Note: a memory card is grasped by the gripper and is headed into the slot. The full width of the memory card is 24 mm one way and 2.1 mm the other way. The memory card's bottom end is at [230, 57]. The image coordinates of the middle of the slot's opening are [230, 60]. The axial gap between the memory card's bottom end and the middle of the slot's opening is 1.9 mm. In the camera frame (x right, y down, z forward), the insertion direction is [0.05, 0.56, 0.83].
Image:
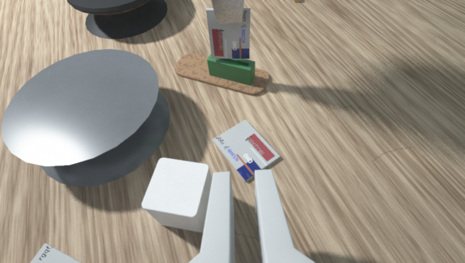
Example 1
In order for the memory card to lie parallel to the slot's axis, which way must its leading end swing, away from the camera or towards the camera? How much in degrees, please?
2° away
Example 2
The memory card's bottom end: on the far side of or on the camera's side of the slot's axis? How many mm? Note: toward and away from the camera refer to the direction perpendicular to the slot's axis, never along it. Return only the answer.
0.0 mm
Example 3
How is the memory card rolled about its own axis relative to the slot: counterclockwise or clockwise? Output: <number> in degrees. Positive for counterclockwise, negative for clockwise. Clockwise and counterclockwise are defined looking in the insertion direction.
19
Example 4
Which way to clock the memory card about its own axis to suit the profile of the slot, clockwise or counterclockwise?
clockwise
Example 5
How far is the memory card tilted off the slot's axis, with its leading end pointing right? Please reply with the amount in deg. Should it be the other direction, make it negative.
-1
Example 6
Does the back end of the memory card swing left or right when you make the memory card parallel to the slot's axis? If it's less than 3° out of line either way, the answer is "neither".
neither
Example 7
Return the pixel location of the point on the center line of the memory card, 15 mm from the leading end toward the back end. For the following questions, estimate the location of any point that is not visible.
[229, 36]
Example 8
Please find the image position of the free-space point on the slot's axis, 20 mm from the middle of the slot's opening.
[228, 33]
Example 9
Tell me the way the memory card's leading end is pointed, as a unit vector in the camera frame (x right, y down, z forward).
[0.03, 0.59, 0.80]
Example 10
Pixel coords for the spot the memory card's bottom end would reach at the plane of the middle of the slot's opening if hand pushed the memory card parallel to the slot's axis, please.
[230, 60]
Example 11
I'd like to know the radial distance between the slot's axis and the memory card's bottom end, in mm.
0.0
